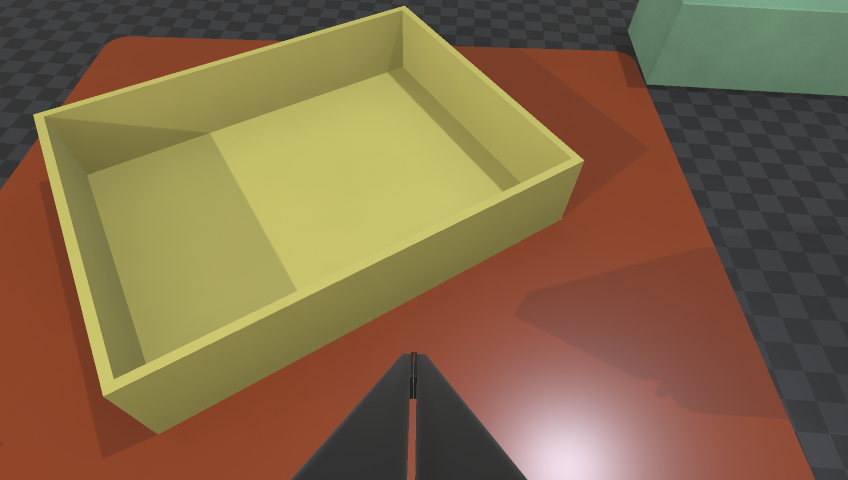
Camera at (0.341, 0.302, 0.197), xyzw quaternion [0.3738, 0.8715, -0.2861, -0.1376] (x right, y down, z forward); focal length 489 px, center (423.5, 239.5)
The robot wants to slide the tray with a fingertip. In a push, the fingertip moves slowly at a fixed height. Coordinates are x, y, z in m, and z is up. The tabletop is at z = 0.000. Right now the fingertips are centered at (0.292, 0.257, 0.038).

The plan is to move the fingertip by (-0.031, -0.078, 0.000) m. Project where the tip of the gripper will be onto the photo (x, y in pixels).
(334, 195)

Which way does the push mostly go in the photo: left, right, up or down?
up

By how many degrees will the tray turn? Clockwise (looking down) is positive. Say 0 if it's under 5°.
0
